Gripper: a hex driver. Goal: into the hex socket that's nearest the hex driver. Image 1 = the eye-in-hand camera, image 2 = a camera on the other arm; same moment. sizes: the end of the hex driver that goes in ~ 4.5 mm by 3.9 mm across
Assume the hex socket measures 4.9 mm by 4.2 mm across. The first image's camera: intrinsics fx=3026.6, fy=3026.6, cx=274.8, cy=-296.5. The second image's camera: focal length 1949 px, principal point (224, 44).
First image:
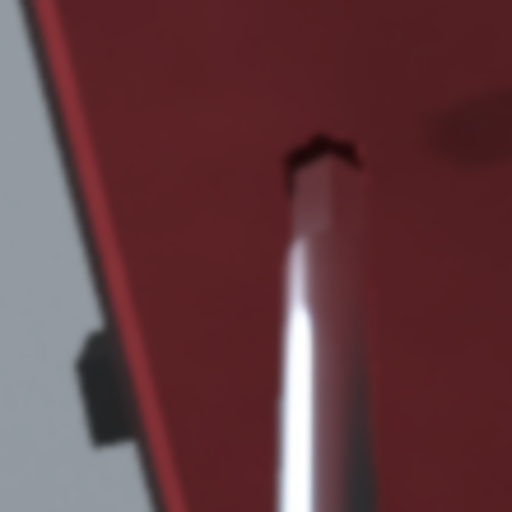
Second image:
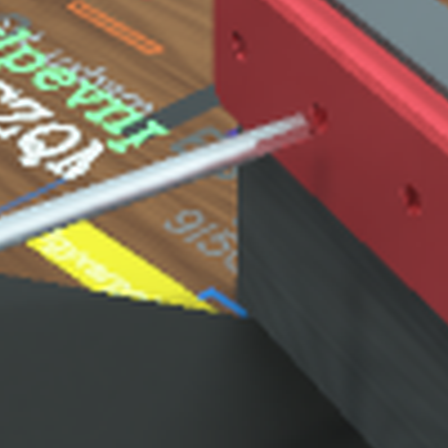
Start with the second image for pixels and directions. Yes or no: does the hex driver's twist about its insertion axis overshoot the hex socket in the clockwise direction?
Yes

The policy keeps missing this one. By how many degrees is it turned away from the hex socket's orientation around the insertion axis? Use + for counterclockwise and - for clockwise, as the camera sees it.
-12°

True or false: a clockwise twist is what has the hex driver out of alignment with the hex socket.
True

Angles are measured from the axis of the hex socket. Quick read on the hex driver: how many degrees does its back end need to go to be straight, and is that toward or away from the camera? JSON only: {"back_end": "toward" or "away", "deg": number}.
{"back_end": "away", "deg": 2}

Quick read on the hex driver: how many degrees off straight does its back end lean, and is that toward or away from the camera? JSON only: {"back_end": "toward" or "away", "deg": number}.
{"back_end": "toward", "deg": 2}

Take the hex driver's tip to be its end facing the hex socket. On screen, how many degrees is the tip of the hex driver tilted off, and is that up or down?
2°, up

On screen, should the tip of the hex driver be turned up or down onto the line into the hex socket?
down
